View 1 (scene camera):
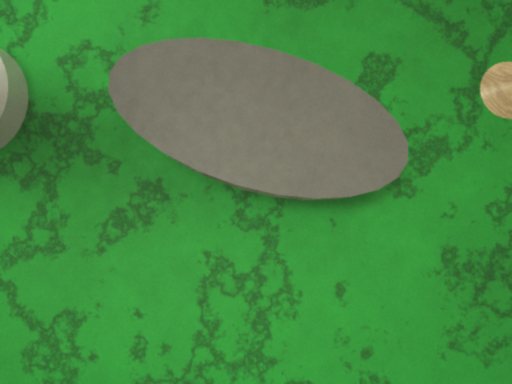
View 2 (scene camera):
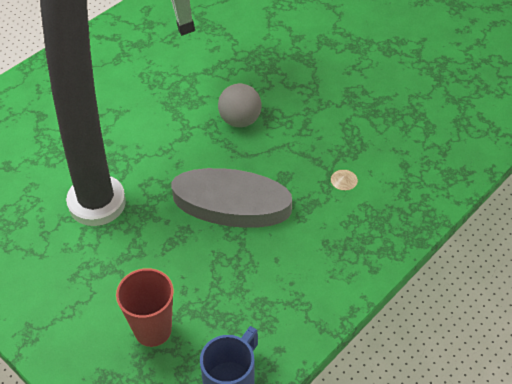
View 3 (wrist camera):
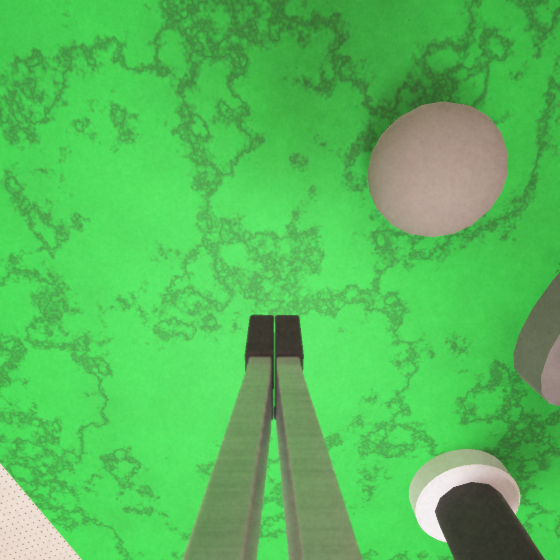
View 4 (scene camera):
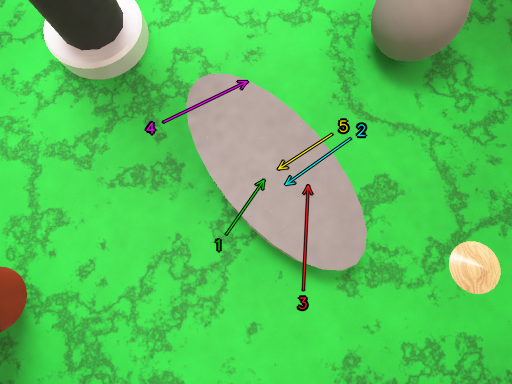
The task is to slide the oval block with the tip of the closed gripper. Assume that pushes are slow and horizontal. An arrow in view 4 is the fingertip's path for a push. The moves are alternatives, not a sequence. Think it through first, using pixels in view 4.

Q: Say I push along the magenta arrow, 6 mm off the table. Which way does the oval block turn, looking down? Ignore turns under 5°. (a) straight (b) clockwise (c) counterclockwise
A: Center of mass: (271, 170)
Path: (163, 122) to (246, 81)
Looking along the push, its line passes 88 mm left of the center of mass.
Pushing on the left turns it clockwise.
Answer: b

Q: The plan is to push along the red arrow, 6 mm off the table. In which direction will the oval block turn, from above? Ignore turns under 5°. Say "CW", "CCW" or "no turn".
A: Center of mass: (271, 170)
Path: (303, 289) to (308, 185)
Looking along the push, its line passes 33 mm right of the center of mass.
Pushing on the right turns it counterclockwise.
Answer: CCW
